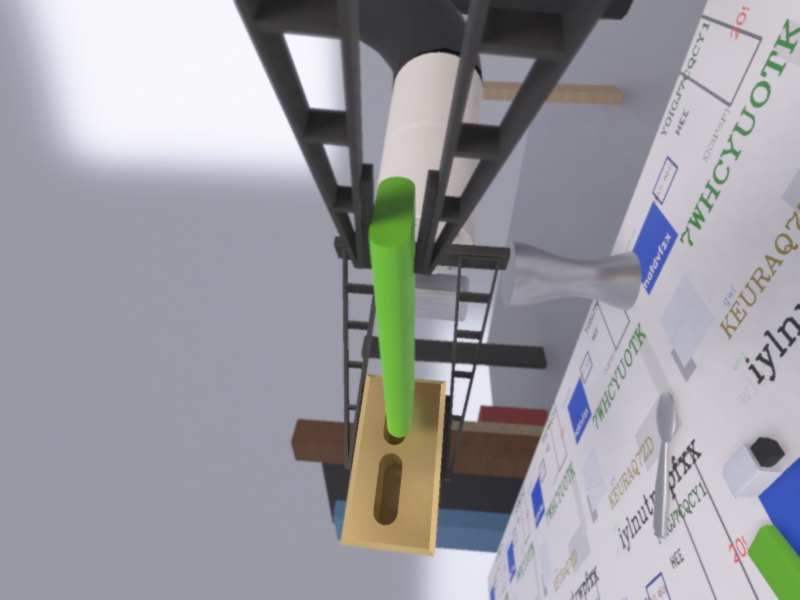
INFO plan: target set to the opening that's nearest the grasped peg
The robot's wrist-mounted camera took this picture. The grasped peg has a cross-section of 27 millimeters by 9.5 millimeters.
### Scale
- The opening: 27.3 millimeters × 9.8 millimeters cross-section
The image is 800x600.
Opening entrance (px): (396, 413)
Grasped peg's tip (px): (401, 405)
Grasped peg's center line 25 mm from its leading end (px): (400, 373)
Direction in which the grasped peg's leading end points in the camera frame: [0.02, 0.65, 0.76]
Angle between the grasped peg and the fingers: 16°

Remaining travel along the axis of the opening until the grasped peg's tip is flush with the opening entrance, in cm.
Unclear from nearly end-on: about 0.20 to 2.30 cm. A side view would help.
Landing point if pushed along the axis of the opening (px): (402, 414)
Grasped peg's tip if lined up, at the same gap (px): (395, 404)

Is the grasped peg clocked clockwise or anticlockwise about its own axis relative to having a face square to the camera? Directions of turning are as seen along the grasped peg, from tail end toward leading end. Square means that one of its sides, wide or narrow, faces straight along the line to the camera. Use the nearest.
Clockwise

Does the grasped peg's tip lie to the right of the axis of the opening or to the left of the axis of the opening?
Right

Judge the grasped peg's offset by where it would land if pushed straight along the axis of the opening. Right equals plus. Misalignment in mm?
2.5 mm

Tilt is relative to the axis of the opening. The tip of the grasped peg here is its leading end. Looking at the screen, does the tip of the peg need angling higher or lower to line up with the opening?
Higher

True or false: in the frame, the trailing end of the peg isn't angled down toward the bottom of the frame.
True

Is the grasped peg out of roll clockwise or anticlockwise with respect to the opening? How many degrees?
2° anticlockwise

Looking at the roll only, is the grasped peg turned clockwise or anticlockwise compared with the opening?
Anticlockwise
